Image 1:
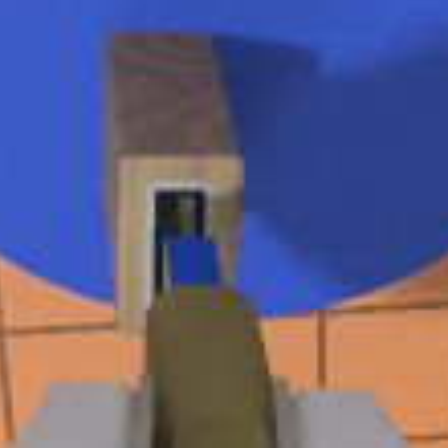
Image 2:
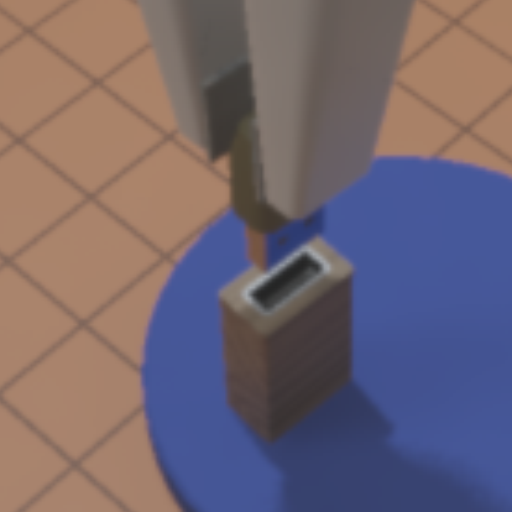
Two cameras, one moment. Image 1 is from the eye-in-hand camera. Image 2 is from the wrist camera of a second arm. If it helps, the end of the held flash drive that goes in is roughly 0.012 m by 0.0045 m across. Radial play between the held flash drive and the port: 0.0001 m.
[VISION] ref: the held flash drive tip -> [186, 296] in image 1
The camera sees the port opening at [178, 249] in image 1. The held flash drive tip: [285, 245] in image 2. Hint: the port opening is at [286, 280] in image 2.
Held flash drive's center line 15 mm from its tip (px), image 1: [201, 384]
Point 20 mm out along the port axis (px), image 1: [196, 359]
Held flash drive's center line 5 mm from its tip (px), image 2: [285, 224]
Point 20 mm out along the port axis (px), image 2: [284, 200]
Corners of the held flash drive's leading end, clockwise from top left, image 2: [245, 258], [305, 214], [325, 232], [266, 276]
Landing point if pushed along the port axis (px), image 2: [286, 280]
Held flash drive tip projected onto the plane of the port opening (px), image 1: [178, 248]
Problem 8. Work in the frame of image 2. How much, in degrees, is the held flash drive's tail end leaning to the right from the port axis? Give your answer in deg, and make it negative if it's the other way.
0
